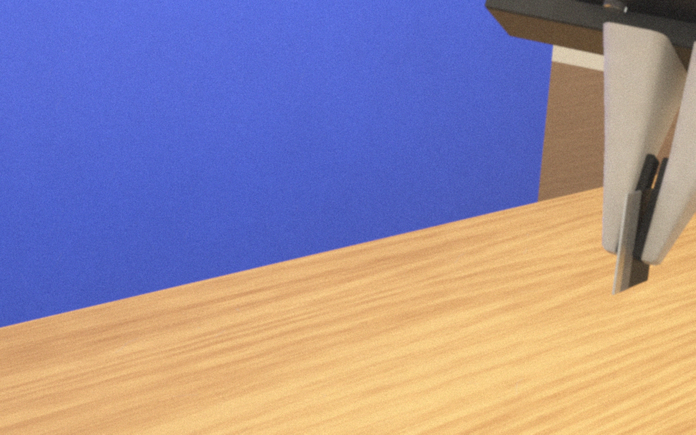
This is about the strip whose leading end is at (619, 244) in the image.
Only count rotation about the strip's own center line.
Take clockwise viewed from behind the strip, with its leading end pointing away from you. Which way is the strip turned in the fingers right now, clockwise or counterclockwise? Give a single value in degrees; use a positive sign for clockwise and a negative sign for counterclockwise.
5
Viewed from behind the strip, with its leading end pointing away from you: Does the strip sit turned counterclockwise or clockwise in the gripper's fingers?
clockwise
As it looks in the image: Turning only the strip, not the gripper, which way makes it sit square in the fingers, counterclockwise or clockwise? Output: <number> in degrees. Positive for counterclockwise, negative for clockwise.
-5
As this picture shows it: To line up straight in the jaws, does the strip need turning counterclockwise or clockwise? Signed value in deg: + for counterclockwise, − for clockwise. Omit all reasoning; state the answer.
-5
